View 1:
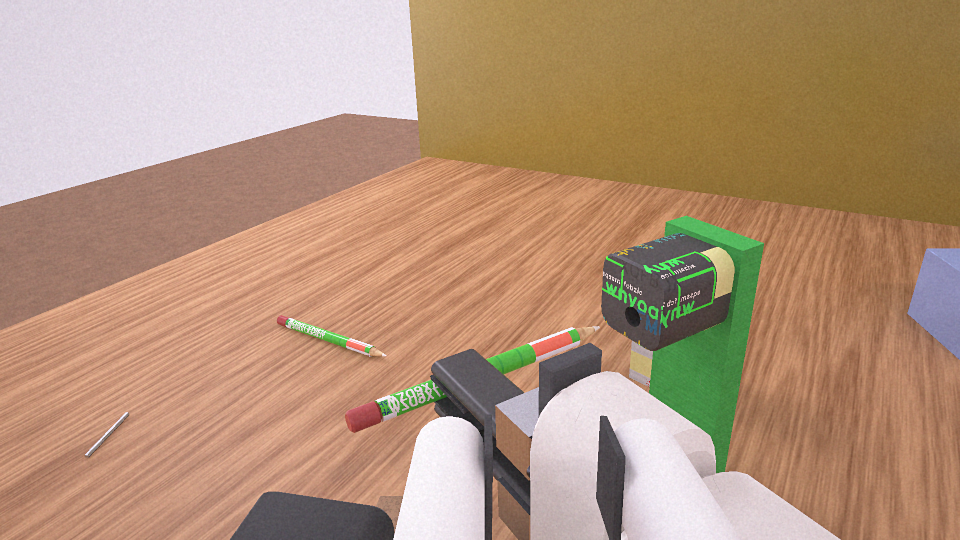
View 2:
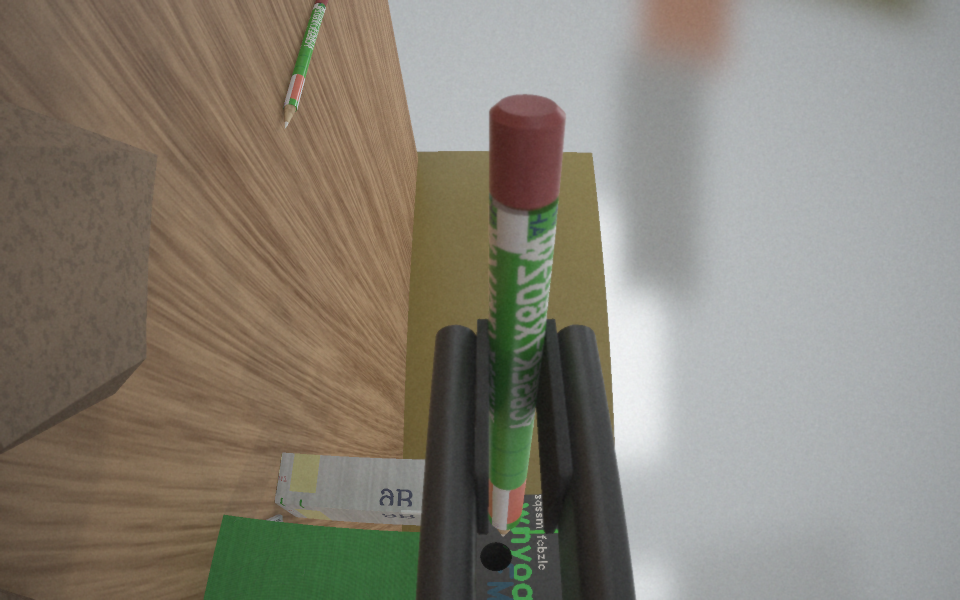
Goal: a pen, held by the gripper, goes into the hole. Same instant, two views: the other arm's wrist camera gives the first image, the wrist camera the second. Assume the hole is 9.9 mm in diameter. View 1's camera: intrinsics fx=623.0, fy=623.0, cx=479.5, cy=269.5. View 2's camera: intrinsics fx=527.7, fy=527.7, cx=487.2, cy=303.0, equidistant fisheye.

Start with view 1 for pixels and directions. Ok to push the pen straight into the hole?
No. Shift the pen 1.0 mm toward the bottom of the picture and 1.5 mm away from the viewer. Then push it straight in.

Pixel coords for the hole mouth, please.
[632, 316]

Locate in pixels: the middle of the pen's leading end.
[599, 327]

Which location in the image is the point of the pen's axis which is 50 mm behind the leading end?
[505, 362]

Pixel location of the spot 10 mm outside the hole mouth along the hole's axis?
[616, 322]

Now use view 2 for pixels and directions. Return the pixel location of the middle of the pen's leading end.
[503, 535]

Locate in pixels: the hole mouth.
[496, 556]

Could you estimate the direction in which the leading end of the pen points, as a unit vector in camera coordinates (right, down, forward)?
[0.00, 0.72, 0.69]

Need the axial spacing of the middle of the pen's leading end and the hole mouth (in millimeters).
20.8 mm

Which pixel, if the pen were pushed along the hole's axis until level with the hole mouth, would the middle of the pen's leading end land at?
[501, 558]

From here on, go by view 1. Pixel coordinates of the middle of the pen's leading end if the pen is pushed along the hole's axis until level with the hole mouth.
[633, 314]
